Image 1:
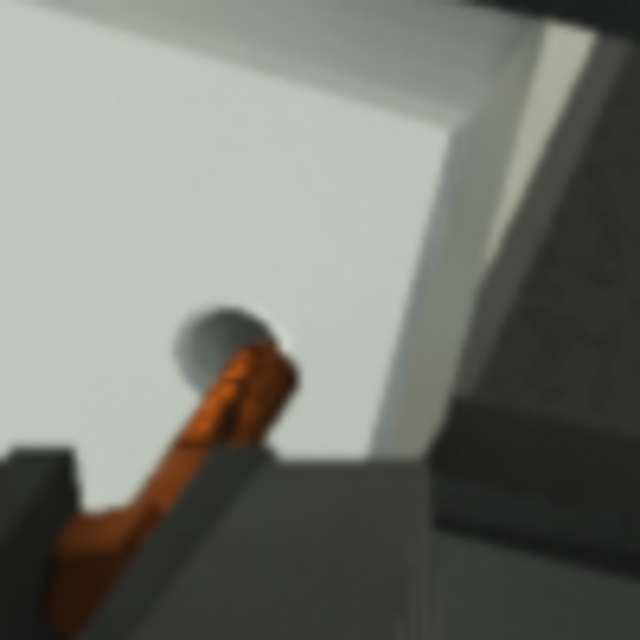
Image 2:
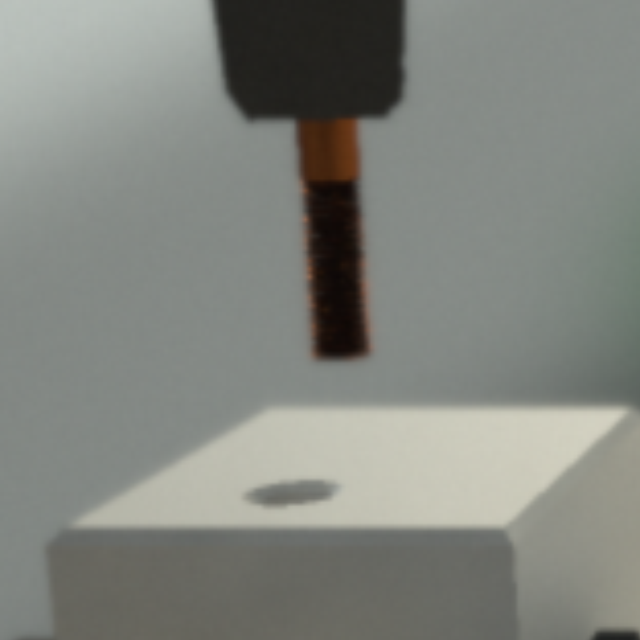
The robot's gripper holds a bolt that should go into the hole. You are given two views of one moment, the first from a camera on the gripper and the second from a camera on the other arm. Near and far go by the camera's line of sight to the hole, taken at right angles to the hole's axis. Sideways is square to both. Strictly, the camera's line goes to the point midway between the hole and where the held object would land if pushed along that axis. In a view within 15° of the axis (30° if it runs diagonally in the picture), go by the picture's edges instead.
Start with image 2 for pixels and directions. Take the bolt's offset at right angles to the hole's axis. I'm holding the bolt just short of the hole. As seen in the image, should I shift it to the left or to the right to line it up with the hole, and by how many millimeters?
To the left, 3 mm
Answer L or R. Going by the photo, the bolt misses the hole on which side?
R
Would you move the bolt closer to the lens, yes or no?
No
